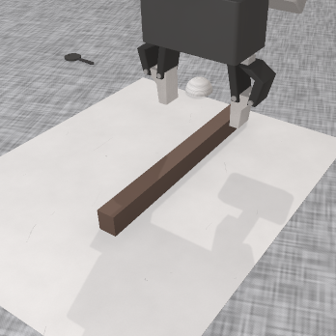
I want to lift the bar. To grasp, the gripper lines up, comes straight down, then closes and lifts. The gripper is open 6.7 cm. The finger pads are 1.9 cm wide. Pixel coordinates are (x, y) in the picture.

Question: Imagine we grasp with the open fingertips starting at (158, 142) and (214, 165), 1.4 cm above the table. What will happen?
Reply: It's held firmly, and lifts cleanly.
